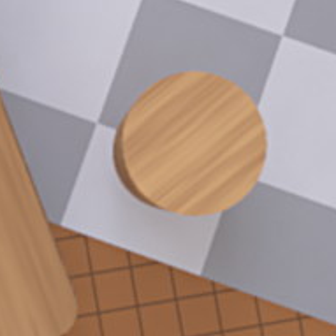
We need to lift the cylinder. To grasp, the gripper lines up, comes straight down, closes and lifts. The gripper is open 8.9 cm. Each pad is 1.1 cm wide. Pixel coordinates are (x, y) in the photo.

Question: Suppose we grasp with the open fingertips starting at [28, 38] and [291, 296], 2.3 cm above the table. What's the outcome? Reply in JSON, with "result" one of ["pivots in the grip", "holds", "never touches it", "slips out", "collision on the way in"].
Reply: {"result": "holds"}
